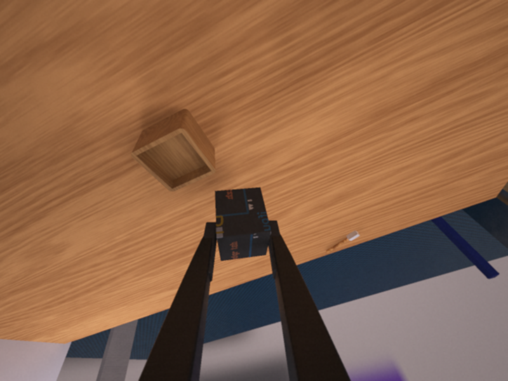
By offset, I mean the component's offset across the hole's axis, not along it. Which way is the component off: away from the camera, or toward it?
away
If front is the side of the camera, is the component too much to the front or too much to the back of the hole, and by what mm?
Too much to the back, 29 mm.
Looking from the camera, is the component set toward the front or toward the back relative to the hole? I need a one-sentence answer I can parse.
It is set toward the back.
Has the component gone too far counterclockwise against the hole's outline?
No
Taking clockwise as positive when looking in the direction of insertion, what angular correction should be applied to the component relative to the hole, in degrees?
-25.3°
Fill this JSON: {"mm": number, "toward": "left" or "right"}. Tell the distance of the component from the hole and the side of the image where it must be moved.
{"mm": 42, "toward": "left"}
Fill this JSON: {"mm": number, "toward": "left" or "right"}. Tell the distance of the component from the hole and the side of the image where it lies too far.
{"mm": 42, "toward": "right"}
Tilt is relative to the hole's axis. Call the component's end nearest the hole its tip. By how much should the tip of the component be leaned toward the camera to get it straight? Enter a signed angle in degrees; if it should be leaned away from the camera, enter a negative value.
-3.0°
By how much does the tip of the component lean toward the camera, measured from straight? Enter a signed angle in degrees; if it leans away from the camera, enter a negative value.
3.0°
